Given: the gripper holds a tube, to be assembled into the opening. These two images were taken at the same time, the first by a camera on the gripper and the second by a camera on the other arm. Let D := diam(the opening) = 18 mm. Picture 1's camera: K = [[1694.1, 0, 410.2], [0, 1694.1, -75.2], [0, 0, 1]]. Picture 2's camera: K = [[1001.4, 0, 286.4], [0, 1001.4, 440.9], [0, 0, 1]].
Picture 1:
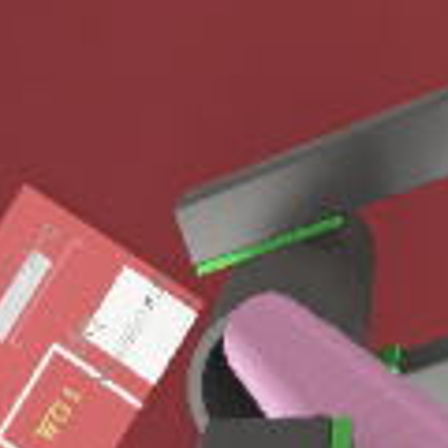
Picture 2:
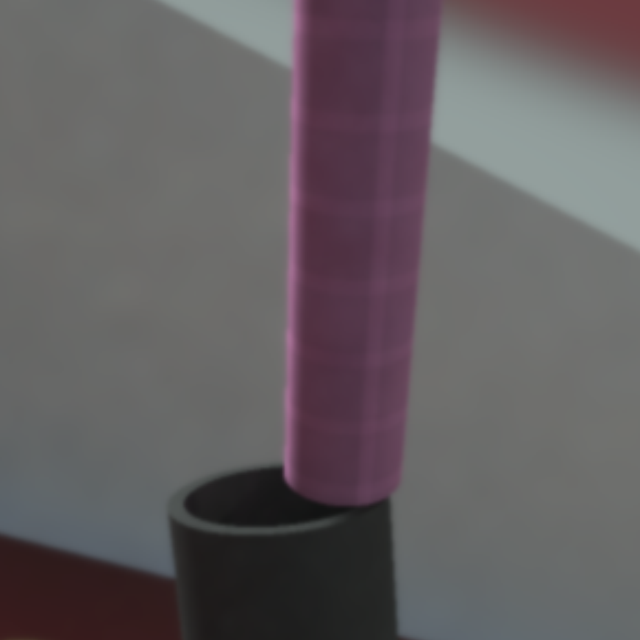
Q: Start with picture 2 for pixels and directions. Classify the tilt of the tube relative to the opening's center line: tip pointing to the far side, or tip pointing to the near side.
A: Far side

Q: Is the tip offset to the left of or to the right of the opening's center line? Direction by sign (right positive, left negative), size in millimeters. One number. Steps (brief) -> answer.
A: Tip at [343, 473], opening at [278, 493]
Gap along the axis ≈ 2.0 mm
Pushed straight in, it lands at [344, 493]
Its miss has a component of 65.9 px right
Scale that way ≈ 10.68 px/mm
Offset = 65.9 / 10.68 = 6.2 mm
Final answer: 6.2

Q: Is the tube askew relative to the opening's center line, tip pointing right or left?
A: Left
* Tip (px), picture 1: [269, 339]
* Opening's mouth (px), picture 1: [275, 386]
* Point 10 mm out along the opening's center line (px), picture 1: [267, 414]
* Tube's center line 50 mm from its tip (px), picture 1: [334, 403]
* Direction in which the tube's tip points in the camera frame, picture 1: [-0.20, 0.12, 0.97]
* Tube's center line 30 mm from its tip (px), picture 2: [360, 143]
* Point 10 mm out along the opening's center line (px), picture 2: [269, 390]
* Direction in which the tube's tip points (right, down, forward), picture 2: [-0.02, 0.87, 0.49]
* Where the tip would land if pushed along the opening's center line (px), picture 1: [271, 334]
